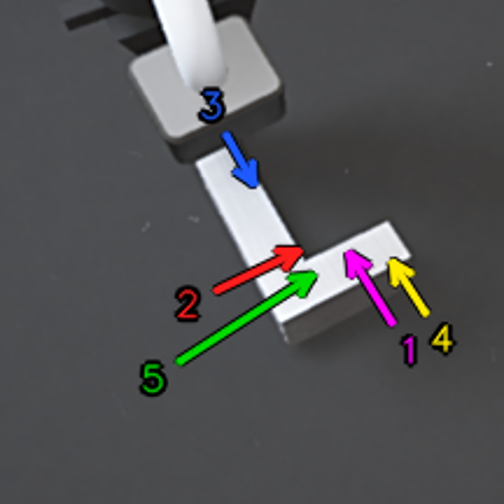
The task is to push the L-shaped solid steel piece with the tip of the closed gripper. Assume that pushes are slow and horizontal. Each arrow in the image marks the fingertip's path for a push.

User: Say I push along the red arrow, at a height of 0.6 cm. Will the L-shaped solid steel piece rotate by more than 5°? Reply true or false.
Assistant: false
